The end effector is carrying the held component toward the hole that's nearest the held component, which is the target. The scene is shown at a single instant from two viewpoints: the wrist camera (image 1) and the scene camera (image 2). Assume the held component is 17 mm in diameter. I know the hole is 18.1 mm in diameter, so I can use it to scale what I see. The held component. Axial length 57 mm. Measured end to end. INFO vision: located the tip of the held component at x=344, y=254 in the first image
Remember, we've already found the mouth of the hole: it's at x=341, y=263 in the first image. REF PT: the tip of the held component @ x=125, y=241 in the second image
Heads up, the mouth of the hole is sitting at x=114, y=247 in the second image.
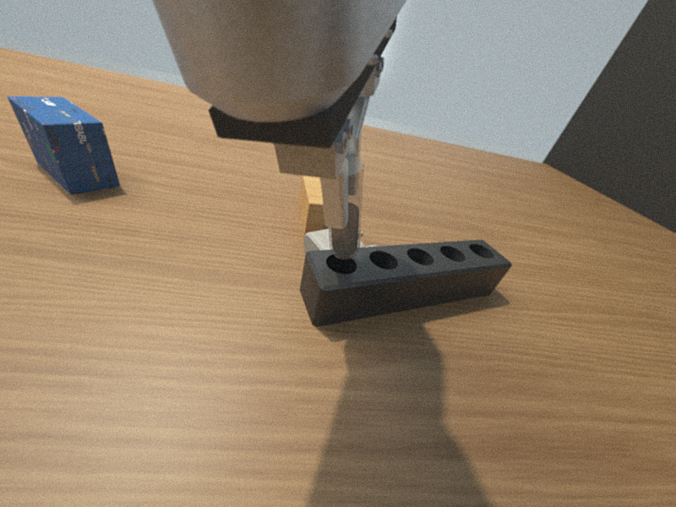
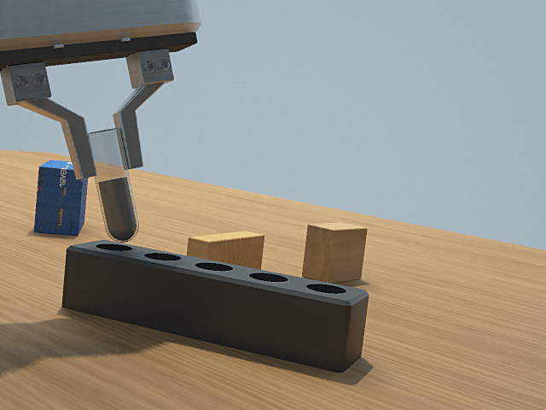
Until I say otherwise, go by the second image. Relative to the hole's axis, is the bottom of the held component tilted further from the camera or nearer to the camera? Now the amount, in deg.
nearer, 4°
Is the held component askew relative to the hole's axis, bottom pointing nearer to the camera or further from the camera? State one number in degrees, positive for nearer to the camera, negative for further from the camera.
4
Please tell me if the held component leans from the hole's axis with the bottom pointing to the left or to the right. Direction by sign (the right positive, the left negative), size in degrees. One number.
17
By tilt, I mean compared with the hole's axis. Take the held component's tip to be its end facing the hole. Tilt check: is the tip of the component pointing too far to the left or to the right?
right
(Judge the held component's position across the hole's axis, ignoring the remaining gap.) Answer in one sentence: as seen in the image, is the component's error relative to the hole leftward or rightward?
Its error is rightward.
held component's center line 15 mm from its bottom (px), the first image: x=344, y=235
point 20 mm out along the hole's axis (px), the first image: x=349, y=234
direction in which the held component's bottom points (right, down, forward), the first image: [0.03, 0.67, 0.74]
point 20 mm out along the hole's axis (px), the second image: x=117, y=207
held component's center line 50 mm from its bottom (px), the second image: x=105, y=144
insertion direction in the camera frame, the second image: [-0.11, 0.99, 0.11]
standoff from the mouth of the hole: 3 mm
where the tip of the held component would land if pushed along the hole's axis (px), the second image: x=124, y=247
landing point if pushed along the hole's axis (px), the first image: x=343, y=258
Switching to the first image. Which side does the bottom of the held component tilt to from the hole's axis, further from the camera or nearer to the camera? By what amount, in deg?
further, 13°
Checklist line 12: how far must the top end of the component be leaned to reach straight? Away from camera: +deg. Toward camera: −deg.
13°
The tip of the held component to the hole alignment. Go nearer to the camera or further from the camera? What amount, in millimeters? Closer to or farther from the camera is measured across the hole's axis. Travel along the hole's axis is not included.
nearer, 6 mm
